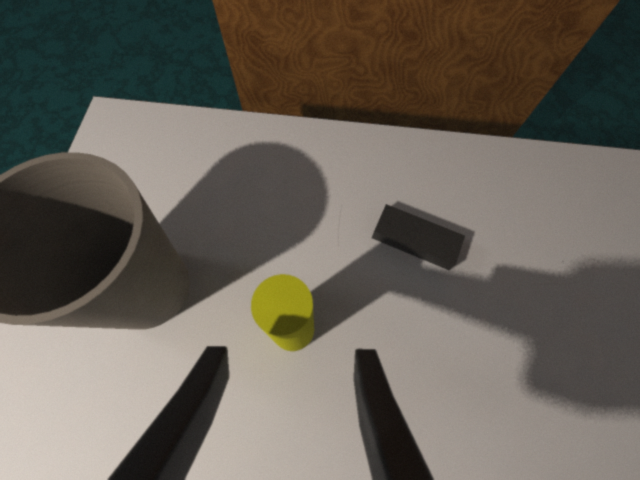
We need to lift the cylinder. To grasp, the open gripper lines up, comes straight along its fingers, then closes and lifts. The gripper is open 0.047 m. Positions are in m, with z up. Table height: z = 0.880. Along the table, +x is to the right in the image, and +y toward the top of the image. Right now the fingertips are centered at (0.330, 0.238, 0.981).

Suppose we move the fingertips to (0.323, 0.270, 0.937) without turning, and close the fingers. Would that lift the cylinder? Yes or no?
Yes

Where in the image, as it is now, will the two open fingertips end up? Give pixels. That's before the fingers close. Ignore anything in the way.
(239, 303) and (329, 305)

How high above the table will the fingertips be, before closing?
0.057 m

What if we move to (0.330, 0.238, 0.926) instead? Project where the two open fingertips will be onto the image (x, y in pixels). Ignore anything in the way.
(252, 368) and (343, 370)

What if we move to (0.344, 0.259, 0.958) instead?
(273, 317) and (377, 319)
